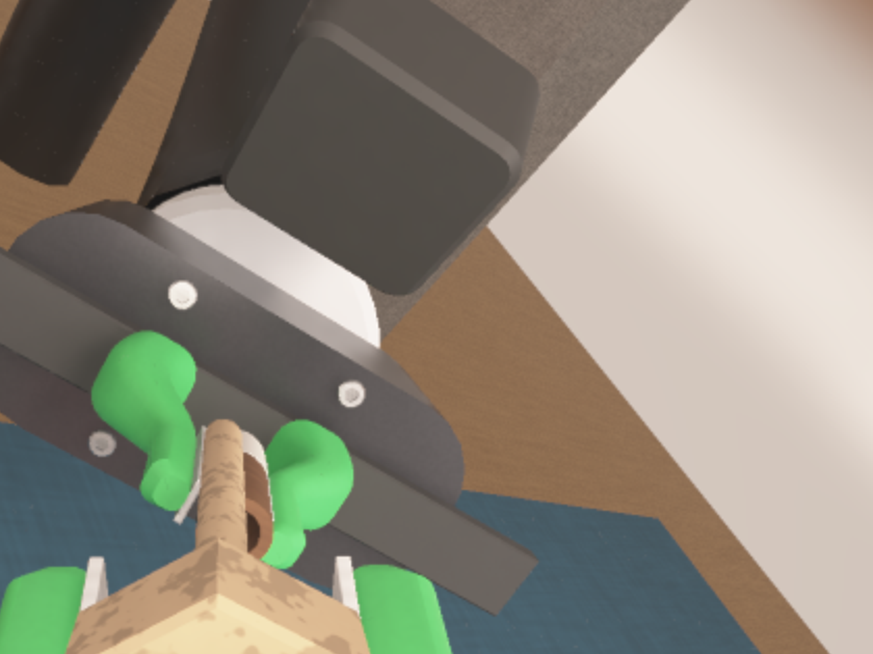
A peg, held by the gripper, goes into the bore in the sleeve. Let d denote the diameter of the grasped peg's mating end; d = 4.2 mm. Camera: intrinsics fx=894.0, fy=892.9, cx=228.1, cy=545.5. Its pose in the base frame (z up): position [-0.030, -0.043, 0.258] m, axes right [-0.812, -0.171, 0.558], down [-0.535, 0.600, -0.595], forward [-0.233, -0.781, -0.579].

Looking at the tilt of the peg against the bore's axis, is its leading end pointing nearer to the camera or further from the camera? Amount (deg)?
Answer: 0 deg

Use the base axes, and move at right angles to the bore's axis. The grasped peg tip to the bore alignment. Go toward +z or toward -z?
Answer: -z

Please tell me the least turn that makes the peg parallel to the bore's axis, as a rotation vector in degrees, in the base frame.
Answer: [0, 0, 0]

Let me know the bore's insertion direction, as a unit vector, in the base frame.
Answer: [0.00, -0.96, -0.29]

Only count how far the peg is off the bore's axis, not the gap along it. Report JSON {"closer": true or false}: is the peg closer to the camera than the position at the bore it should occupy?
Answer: {"closer": true}

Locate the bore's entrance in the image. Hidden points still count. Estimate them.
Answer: (234, 533)

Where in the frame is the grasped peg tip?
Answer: (223, 437)

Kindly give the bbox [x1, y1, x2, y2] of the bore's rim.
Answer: [209, 509, 259, 556]

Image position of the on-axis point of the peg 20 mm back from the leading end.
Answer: (222, 499)

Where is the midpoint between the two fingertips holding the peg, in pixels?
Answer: (220, 589)

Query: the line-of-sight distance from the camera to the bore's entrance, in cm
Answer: 10.5 cm

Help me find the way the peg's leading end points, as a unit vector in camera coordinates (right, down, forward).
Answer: [0.00, -0.40, 0.92]

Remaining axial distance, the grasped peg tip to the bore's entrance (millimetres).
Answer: 0.1 mm

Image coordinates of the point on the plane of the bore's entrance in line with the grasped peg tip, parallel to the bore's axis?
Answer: (223, 437)
